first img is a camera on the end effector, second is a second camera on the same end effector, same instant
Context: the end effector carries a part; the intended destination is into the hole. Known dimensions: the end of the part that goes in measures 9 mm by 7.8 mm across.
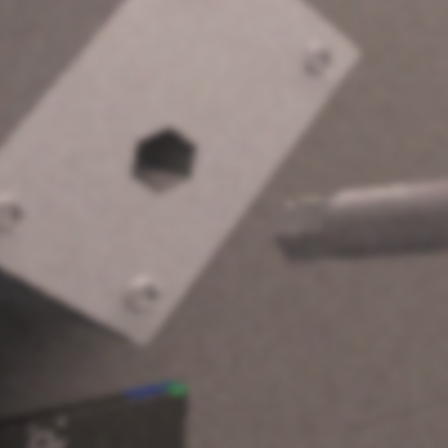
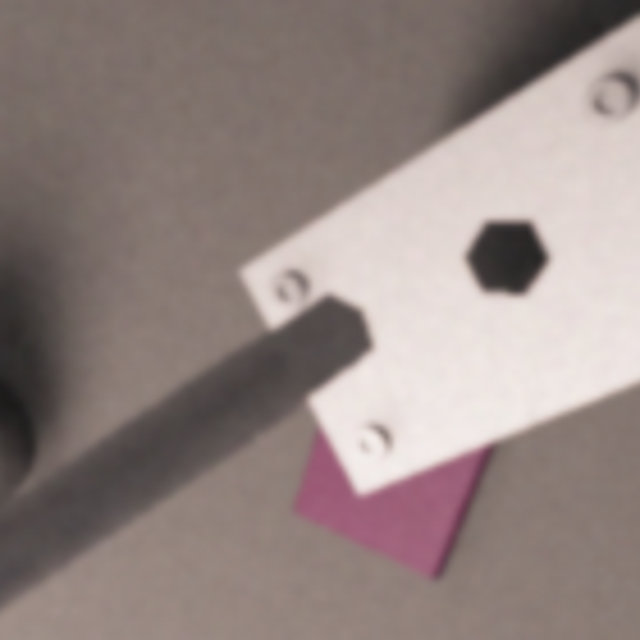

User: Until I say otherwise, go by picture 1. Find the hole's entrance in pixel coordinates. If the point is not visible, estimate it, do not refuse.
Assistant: [164, 160]

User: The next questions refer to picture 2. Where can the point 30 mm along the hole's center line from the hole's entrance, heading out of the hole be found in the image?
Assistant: [325, 364]

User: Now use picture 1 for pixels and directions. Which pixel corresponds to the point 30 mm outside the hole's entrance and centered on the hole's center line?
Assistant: [301, 193]

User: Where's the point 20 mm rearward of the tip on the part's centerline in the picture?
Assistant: [410, 220]

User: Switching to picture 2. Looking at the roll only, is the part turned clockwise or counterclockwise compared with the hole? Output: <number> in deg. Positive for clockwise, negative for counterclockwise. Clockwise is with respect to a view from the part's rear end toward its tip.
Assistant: +19

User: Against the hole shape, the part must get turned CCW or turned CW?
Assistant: CCW

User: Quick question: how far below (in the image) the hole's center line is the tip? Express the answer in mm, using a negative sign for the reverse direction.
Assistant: -2.3

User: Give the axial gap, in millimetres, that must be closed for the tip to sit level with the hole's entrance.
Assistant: 30.4 mm

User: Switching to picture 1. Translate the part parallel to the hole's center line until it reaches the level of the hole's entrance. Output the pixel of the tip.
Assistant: [158, 195]

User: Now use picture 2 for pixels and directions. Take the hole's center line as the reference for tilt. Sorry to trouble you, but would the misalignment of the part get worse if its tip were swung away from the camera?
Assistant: No

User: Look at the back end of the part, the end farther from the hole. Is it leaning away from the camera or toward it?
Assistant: Away

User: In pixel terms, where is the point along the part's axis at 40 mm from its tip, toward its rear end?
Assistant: [32, 537]

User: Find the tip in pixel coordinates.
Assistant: [344, 328]

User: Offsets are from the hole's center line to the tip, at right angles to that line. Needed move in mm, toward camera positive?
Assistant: -4.4 mm

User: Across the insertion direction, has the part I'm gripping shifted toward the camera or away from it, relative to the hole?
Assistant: It has shifted toward the camera.

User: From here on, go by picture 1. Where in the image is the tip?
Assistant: [297, 230]

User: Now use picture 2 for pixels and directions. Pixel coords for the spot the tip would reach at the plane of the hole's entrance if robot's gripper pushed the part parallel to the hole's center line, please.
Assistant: [531, 219]

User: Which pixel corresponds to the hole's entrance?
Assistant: [506, 257]

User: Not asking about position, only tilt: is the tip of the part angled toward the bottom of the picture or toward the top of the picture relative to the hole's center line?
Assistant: Up

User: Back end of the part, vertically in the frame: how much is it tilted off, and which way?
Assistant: 3°, down

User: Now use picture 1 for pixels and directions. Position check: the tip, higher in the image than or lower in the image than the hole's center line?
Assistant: Lower

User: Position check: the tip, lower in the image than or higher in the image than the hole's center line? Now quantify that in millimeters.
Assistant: Lower, 4.8 mm
